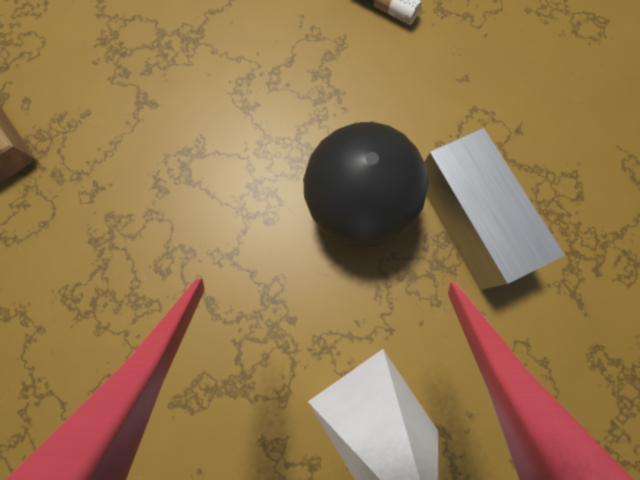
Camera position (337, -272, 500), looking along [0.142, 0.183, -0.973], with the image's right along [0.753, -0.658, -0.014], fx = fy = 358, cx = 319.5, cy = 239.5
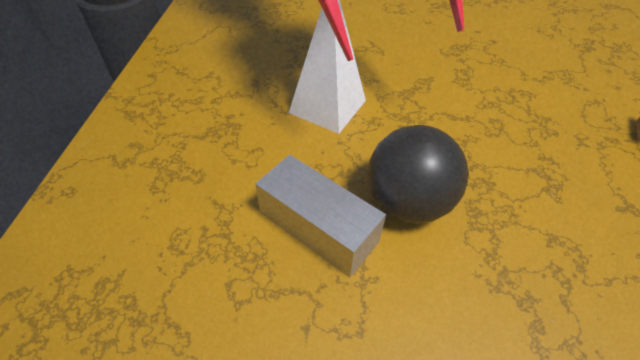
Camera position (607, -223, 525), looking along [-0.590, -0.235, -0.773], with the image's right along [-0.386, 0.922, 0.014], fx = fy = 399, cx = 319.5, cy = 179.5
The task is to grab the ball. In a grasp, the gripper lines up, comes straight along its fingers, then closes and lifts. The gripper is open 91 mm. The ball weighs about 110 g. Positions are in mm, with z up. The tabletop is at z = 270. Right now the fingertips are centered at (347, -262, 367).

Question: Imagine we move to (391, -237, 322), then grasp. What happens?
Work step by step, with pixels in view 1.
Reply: Open fingertips: (271, 202) and (444, 204)
Their height above the table: 52 mm
Way in: clear.
The fingers overlap it by 12 mm from their tips.
They meet a corner or a slope.
That's too steep for friction to hold.
Answer: It slips out of the fingers as they lift.
